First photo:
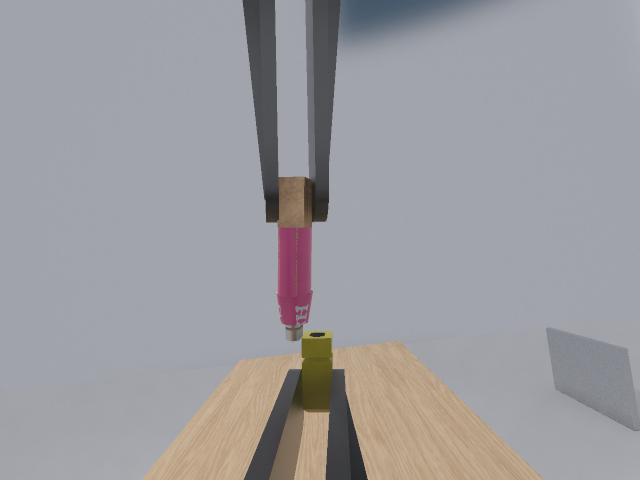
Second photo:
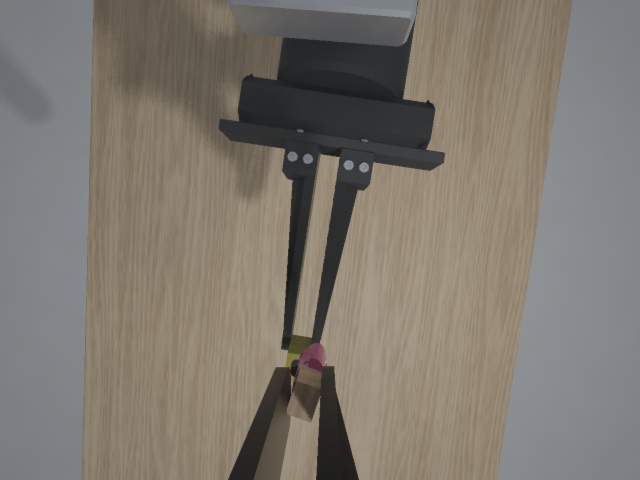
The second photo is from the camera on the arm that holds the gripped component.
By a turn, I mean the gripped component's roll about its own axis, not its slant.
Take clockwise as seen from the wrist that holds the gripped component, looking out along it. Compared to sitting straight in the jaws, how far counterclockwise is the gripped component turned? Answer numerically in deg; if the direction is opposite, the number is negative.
-19.7

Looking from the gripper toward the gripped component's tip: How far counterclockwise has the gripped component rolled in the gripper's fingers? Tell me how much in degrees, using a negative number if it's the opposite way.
-19.7
